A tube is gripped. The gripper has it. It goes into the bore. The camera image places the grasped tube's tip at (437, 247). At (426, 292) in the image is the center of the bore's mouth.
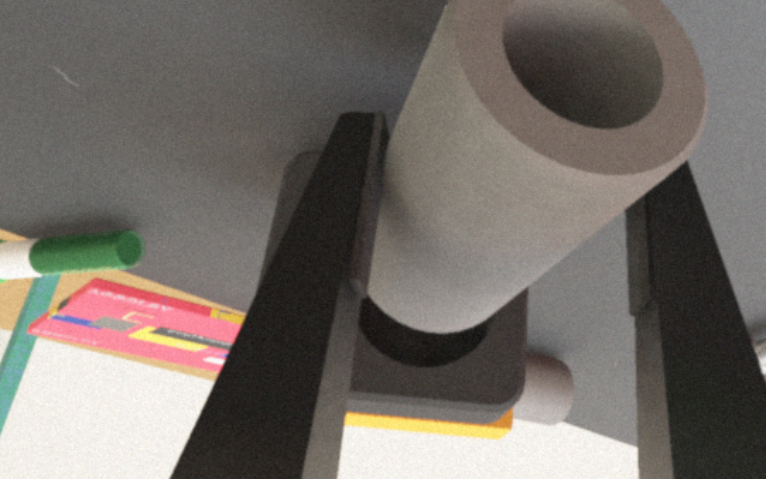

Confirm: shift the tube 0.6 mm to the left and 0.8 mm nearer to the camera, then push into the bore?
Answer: Not yet. That move goes the wrong way. Tilt the tube's back end 11.1° to the left, pivoting on its tip. Move the tube 0.6 mm to the left and 0.8 mm further from the camera. Then guide it straight in.
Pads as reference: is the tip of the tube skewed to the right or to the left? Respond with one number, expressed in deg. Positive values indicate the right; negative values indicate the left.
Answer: -18.4
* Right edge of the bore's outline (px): (498, 304)
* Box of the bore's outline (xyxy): [351, 224, 498, 367]
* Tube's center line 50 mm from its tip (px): (548, 100)
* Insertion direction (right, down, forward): [-0.10, 0.48, 0.87]
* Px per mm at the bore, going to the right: 4.7
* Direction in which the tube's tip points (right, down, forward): [-0.29, 0.45, 0.84]
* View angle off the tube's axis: 25.0°
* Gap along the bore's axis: 28.8 mm
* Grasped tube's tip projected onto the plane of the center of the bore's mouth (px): (428, 296)
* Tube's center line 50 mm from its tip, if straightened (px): (465, 87)
